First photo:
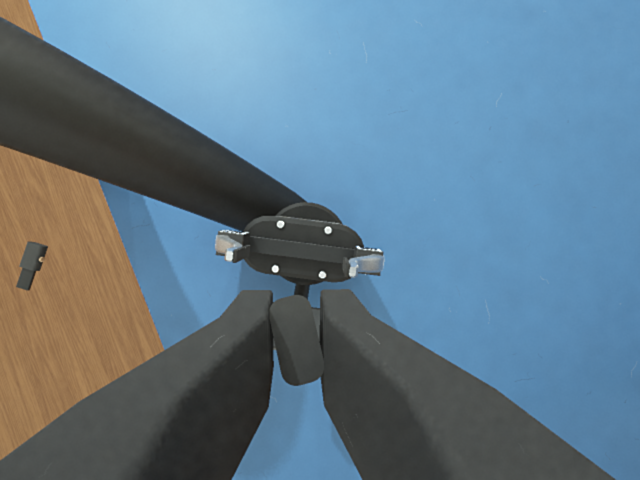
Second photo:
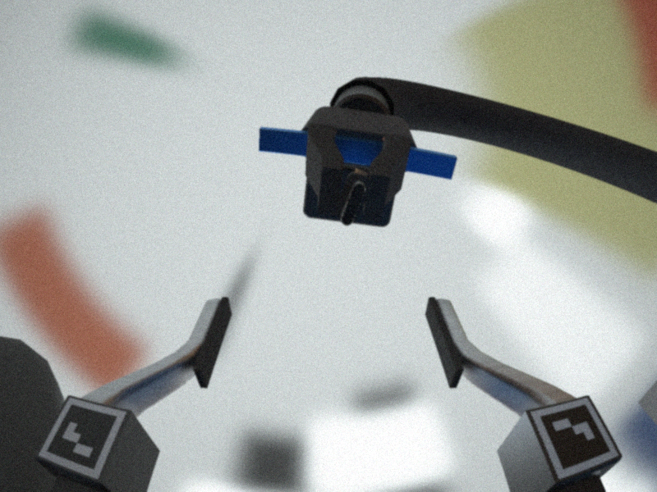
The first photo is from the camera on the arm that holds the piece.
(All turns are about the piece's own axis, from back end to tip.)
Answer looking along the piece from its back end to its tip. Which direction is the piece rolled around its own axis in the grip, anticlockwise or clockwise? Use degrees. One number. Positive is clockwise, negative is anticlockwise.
-13
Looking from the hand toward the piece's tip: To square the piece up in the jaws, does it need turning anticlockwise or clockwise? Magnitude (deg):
Clockwise, 13 degrees
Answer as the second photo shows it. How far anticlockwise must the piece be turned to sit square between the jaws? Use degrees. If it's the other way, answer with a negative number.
13
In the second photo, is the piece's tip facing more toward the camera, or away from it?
Toward
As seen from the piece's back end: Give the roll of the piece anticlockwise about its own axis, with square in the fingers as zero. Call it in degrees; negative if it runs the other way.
13
